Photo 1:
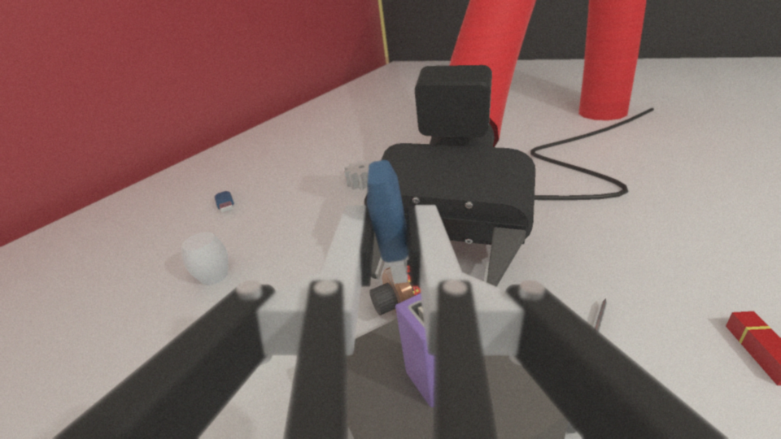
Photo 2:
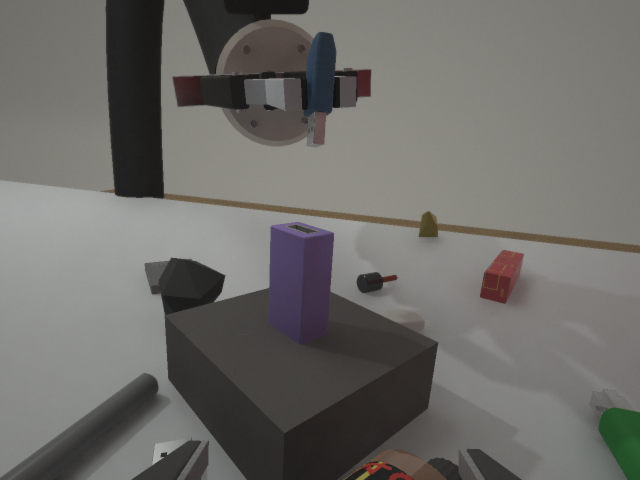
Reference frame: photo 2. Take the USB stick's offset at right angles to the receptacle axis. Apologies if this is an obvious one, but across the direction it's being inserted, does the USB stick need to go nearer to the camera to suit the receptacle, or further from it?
nearer
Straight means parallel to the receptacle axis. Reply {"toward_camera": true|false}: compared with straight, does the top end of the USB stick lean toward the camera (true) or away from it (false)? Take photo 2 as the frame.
{"toward_camera": false}
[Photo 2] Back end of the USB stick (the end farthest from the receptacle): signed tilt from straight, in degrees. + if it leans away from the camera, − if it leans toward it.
7°
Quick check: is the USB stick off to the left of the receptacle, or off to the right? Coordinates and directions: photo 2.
It's off to the right.
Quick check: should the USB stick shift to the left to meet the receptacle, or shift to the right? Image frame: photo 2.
It should shift to the left.
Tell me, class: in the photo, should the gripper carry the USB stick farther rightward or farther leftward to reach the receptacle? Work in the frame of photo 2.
It should carry it farther leftward.
